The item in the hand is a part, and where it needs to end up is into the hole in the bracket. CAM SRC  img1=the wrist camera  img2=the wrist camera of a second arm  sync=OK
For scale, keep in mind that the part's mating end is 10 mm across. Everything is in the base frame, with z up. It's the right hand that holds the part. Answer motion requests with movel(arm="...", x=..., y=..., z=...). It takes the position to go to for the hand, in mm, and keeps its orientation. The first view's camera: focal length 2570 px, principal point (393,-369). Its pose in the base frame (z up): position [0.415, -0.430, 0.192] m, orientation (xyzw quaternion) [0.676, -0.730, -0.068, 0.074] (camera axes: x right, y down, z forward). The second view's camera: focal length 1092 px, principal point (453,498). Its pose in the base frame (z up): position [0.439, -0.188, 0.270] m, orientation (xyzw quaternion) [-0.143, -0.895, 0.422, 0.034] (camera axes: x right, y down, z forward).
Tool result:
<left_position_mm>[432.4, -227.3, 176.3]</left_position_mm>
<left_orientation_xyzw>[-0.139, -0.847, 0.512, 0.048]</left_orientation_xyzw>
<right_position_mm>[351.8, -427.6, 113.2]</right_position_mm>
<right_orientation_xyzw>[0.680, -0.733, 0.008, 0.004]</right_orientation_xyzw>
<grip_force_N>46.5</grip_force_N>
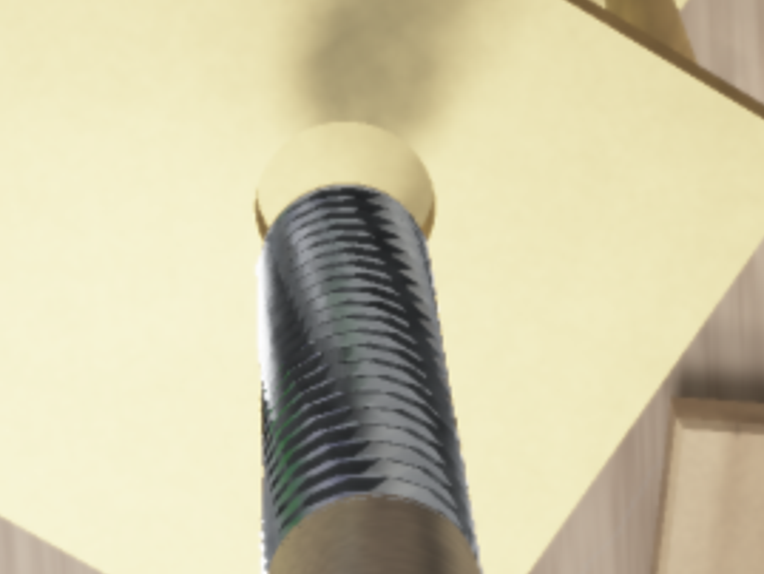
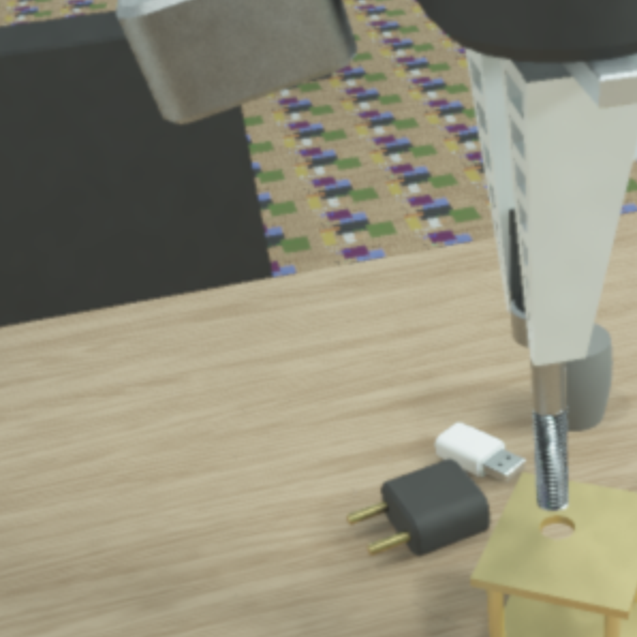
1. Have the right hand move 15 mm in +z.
movel(arm="right", x=351.8, y=-427.6, z=128.2)
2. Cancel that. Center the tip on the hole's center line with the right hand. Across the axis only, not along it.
movel(arm="right", x=350.3, y=-427.6, z=113.2)
